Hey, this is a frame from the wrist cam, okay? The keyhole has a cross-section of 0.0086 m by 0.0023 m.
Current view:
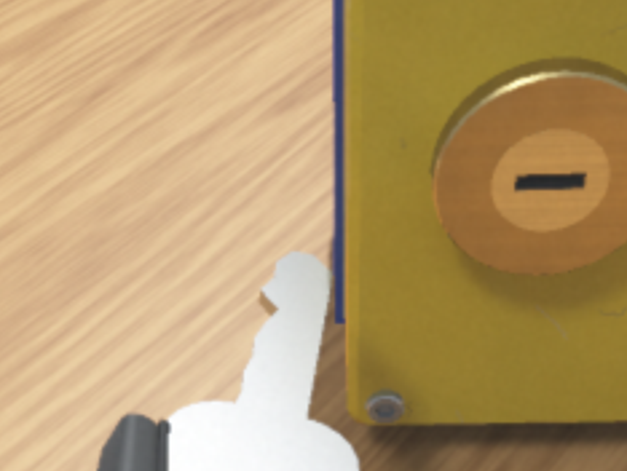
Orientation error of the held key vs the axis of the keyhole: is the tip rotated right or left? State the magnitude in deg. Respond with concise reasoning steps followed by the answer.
Tip at (301, 259)
30 mm back along its center line: (268, 412)
If it were straight, that would be at (300, 414)
The difference has a component of 30.7 px left
At about 8.93 px/mm, that's 30.7 / 8.93 = 3.4 mm
Its rear end leans asin(3.4 / 30) = 7° that way, so its tip points right
Answer: 7° right

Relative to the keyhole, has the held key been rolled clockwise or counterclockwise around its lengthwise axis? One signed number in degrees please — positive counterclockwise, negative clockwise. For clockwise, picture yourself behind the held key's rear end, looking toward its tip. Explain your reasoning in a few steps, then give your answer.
Across its tip, its midline runs from (291, 257) to (311, 261)
Matched to the keyhole, that would run from (291, 259) to (311, 259)
So it's rolled about 11° clockwise
Answer: -11

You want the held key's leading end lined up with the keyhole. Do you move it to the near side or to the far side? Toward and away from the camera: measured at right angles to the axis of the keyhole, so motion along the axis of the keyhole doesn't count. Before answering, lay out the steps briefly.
Tip at (301, 259), keyhole at (550, 181)
Gap along the axis ≈ 5.0 mm
Pushed straight in, it lands at (301, 237)
Its miss has a component of 19.6 px to the far side
Scale that way ≈ 6.74 px/mm
Offset = 19.6 / 6.74 = 2.9 mm
Answer: Near side
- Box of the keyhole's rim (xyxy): [514, 172, 586, 190]
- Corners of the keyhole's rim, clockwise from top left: (515, 174), (586, 172), (584, 188), (514, 190)
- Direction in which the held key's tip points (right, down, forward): [0.17, -0.70, 0.69]
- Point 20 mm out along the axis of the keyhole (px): (572, 276)
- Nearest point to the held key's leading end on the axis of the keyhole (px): (555, 203)
